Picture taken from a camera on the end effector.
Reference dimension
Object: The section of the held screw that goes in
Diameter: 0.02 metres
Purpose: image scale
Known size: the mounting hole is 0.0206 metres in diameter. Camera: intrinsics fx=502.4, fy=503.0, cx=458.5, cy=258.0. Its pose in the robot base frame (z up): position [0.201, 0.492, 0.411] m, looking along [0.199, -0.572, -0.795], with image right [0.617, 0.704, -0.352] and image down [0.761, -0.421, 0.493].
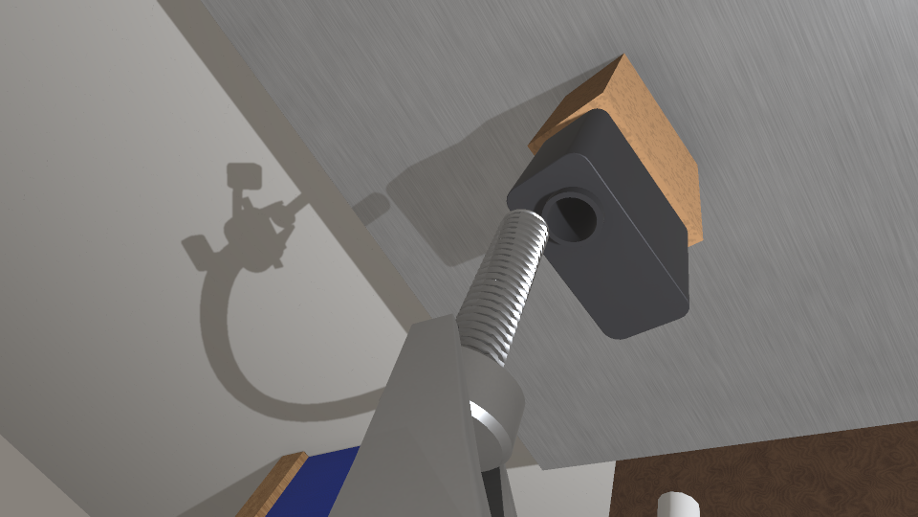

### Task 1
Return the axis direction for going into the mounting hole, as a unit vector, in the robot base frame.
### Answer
[0.00, 0.00, -1.00]
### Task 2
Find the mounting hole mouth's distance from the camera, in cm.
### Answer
21.5 cm
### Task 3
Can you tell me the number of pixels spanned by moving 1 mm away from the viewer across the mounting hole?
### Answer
2.2
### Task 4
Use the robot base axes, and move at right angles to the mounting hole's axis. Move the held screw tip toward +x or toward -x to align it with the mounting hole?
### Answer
+x
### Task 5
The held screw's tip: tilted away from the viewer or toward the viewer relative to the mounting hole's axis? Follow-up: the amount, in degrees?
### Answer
9 degrees toward
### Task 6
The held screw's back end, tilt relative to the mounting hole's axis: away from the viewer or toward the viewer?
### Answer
away
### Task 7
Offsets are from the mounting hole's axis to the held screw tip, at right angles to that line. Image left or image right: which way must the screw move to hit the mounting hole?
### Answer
Image right
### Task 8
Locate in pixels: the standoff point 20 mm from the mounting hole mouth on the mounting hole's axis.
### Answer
[562, 242]
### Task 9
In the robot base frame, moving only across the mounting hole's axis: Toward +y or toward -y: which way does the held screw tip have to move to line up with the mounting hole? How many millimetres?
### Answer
10 mm +y
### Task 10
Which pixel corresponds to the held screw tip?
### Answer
[525, 228]
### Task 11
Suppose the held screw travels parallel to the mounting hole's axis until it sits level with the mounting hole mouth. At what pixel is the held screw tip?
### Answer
[535, 209]
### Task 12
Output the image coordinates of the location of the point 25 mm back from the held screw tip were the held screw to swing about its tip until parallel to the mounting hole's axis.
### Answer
[507, 259]
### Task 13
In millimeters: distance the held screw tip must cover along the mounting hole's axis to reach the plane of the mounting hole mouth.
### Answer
18 mm
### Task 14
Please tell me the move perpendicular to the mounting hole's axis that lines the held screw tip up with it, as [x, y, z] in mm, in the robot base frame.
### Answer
[11.8, 10.2, 0.0]
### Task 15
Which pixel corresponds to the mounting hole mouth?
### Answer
[571, 220]
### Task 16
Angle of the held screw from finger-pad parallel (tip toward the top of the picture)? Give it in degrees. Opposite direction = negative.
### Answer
9
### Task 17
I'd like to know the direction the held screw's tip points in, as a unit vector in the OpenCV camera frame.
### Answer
[0.33, -0.63, 0.70]
